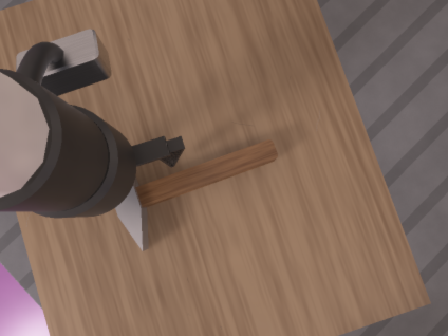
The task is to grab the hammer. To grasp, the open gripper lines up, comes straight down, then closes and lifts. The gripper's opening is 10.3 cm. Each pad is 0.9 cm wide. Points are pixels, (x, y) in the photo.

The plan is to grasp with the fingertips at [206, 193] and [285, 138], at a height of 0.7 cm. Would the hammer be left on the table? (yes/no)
yes
